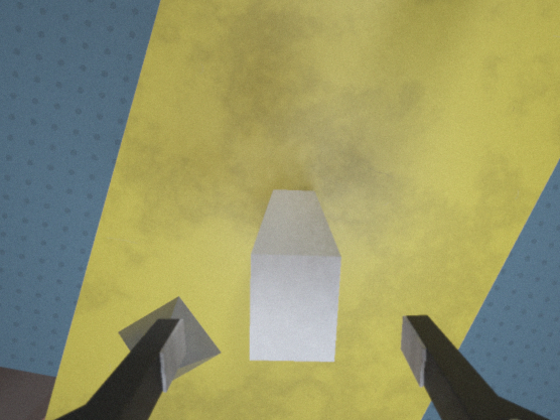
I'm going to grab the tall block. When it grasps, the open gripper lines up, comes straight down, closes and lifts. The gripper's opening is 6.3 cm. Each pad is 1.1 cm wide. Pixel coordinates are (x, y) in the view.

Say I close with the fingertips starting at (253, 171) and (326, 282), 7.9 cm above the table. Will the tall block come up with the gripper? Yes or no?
No
